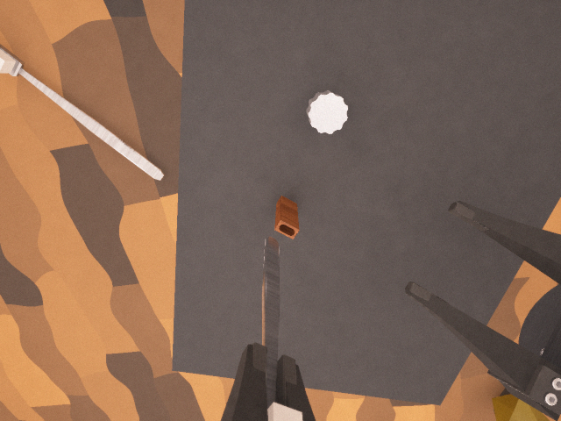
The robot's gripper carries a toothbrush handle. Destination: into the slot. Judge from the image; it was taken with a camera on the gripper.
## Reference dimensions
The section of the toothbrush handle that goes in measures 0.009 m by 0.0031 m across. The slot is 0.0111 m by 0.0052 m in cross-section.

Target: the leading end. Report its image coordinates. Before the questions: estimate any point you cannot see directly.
(272, 239)

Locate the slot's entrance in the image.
(287, 230)

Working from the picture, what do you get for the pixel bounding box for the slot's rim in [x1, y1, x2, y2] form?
[279, 224, 294, 235]

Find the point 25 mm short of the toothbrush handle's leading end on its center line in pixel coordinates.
(271, 262)

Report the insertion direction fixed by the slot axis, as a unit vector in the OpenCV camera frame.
[0.02, -0.42, 0.91]

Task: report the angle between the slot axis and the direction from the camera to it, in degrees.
27.4°

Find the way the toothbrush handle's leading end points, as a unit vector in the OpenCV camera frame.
[-0.01, -0.42, 0.91]

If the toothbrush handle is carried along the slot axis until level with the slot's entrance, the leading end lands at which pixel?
(272, 229)

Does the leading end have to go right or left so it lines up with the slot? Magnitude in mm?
right, 9.1 mm

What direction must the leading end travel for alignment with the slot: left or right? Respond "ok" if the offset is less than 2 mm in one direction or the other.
right

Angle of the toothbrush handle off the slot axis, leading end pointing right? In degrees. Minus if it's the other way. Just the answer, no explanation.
-1.7

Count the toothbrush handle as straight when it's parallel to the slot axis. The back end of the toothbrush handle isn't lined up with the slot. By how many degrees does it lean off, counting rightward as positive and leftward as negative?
+1.7°

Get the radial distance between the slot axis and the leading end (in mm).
9.1 mm
